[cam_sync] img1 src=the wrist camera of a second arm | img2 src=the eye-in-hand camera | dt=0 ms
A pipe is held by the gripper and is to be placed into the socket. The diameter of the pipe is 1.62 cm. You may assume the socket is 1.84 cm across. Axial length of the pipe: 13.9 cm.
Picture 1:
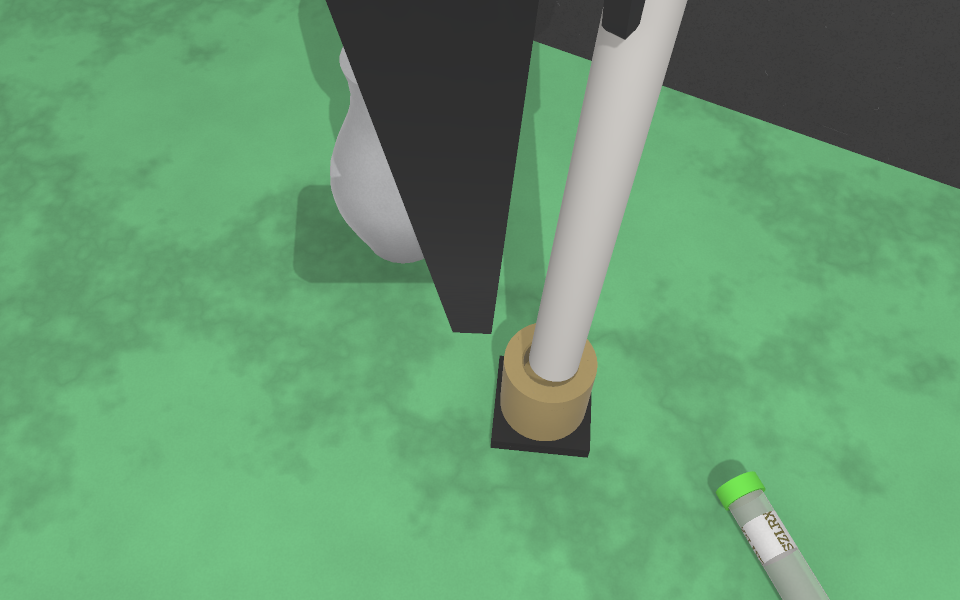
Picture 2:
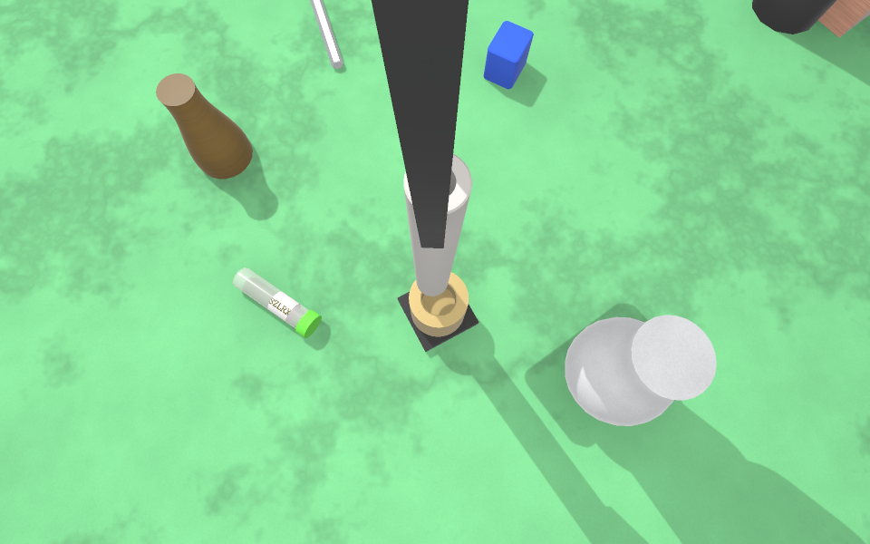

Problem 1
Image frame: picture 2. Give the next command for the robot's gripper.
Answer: Tilt the pipe's rear end 6 degrees up in the image, pivoting on its bottom. Move the pipe 3.5 mm right and 6.0 mm down in the image. Then push it straight in.
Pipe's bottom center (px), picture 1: (553, 360)
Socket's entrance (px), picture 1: (550, 361)
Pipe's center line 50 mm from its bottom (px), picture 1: (580, 256)
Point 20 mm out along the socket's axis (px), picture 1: (556, 329)
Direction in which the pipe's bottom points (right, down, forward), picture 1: [-0.08, 0.63, 0.78]
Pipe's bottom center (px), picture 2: (432, 280)
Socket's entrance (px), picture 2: (438, 297)
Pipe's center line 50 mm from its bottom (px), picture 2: (433, 260)
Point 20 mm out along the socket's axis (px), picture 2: (439, 288)
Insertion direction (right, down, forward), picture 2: [-0.01, 0.28, 0.96]
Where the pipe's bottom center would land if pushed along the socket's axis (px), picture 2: (432, 286)
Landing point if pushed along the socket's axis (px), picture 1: (550, 379)
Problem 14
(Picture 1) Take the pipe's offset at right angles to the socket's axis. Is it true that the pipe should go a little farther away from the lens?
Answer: Yes
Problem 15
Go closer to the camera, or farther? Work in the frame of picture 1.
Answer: Farther.
